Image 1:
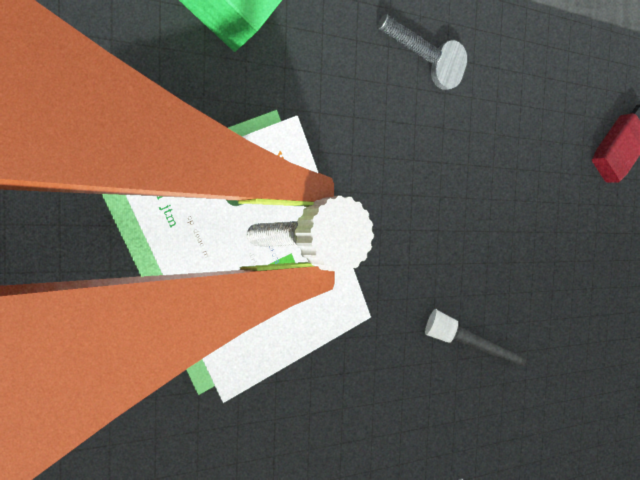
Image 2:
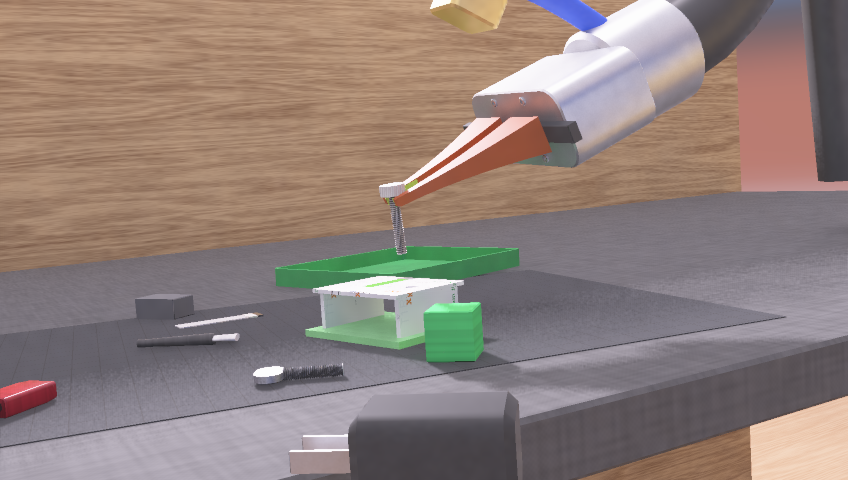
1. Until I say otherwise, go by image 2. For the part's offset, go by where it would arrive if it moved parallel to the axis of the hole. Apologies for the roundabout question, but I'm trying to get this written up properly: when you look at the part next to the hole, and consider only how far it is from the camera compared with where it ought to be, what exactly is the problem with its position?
It's too far from the camera
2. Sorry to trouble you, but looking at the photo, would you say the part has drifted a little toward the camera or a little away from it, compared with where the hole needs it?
away
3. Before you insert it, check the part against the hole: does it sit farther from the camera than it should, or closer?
Farther
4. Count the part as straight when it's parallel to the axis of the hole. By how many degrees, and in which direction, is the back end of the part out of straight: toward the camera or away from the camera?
6°, toward the camera
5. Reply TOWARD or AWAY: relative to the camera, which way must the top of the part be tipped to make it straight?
AWAY
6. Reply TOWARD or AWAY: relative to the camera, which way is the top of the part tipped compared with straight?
TOWARD
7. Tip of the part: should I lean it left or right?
Left.
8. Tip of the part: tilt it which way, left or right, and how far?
5° to the left
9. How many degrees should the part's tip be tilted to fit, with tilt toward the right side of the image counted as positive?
-5°
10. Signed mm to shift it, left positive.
-4 mm
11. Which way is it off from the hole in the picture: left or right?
Left
